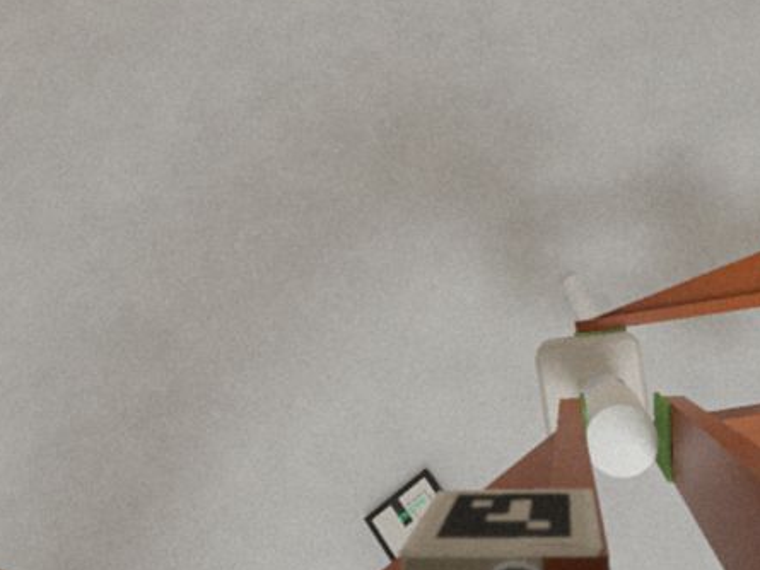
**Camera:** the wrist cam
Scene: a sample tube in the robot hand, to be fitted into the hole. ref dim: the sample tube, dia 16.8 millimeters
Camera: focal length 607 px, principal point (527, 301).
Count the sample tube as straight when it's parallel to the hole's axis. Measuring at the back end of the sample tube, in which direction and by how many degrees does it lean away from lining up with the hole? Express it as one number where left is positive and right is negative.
+2°
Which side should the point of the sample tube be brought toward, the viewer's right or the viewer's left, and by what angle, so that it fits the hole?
The viewer's left, 2°
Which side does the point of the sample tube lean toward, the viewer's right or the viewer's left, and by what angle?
The viewer's right, 2°
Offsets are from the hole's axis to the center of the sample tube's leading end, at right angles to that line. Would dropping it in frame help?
Yes
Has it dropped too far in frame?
No
